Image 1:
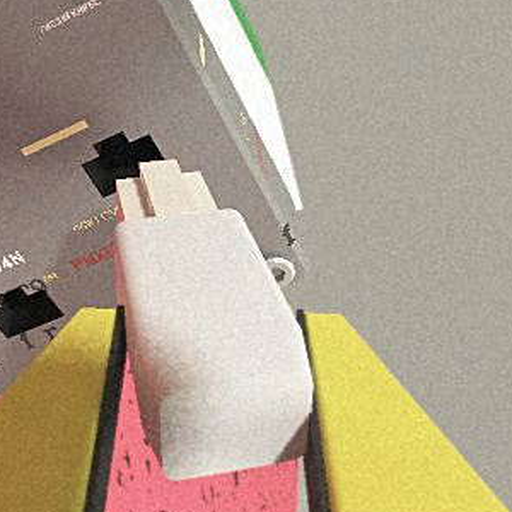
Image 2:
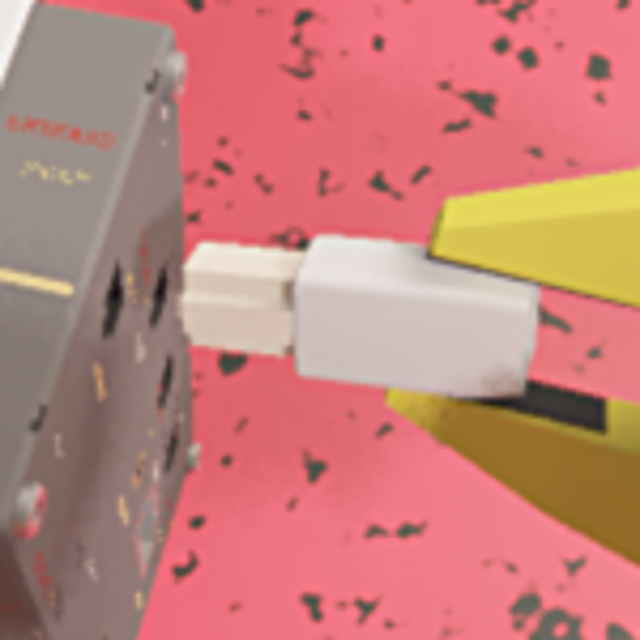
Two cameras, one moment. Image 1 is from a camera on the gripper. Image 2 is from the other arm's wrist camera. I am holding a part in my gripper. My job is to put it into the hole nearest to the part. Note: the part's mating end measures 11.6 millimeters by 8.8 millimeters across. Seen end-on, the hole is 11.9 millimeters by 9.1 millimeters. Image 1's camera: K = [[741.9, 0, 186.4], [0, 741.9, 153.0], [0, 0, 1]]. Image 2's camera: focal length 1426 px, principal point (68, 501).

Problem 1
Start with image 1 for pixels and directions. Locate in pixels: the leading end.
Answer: (158, 195)
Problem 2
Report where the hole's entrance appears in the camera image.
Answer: (125, 166)
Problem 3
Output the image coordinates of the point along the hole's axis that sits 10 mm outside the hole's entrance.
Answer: (121, 203)
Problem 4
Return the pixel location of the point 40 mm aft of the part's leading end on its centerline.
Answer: (229, 403)
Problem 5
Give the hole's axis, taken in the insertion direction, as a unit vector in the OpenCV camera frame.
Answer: [-0.01, -0.51, 0.86]
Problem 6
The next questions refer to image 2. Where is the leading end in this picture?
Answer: (194, 293)
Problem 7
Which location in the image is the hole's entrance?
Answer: (114, 300)
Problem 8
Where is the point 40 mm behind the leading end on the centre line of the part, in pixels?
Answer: (505, 327)
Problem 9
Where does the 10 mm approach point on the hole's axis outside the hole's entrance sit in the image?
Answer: (185, 316)
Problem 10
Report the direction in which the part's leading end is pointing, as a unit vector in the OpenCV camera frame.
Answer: [-0.91, -0.16, 0.38]
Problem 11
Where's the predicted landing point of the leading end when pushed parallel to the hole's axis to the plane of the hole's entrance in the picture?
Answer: (112, 276)
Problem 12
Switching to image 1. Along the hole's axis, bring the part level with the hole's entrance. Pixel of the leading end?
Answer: (160, 154)
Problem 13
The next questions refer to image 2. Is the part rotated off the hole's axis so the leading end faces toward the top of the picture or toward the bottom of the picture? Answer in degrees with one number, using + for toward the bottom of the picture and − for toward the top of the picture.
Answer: 6
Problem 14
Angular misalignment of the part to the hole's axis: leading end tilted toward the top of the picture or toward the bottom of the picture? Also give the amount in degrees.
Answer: Down, 6 deg
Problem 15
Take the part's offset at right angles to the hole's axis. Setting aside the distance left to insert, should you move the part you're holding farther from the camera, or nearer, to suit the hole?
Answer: Farther
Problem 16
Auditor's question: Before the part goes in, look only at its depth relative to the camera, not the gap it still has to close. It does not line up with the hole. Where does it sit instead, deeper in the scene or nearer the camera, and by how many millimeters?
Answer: Nearer the camera, 5 mm
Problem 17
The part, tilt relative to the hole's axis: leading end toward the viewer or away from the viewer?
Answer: Away
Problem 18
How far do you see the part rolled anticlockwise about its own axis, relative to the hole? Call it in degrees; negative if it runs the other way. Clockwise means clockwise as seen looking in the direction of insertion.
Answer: -26
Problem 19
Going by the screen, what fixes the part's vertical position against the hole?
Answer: Bring it lower
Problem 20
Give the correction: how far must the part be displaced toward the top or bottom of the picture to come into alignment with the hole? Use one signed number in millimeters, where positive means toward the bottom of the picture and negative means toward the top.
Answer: +3 mm
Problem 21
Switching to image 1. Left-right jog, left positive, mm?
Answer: 5 mm
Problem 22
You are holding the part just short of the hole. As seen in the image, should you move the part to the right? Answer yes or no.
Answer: No
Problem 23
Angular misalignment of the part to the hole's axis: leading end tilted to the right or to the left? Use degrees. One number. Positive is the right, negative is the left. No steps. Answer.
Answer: -10
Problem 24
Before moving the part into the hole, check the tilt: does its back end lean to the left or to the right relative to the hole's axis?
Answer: Right
